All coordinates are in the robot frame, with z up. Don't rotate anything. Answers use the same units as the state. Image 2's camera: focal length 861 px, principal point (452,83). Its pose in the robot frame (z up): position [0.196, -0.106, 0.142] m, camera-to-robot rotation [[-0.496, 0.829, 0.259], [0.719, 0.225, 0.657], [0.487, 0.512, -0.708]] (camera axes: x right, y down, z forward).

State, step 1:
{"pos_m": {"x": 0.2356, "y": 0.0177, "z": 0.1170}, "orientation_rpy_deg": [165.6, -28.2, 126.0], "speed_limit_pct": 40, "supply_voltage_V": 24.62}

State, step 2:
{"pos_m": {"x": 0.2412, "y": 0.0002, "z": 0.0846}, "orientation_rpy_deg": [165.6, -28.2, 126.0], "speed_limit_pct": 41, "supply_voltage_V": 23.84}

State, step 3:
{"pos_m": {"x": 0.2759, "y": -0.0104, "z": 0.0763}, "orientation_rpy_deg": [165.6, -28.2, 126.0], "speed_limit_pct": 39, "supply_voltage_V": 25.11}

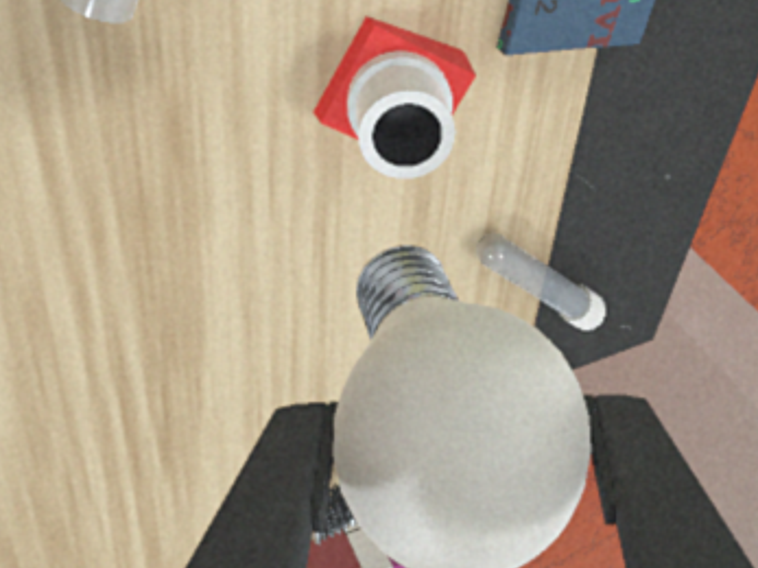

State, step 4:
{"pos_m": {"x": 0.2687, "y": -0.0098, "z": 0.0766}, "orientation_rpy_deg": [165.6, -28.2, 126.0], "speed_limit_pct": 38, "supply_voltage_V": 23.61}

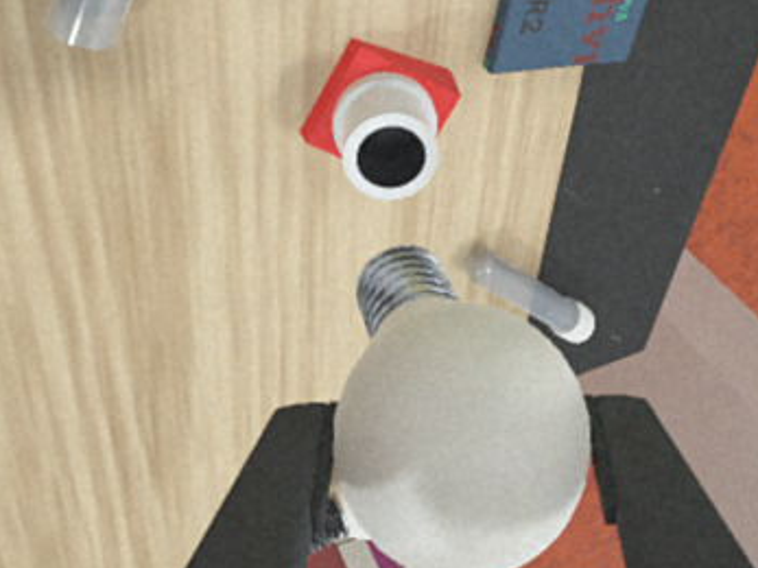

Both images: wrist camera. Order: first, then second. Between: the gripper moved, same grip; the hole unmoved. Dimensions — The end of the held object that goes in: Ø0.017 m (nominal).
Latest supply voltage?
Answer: 23.61 V

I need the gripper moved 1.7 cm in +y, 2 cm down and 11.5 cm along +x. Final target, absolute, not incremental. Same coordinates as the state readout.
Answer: {"x": 0.3837, "y": 0.0072, "z": 0.0566}
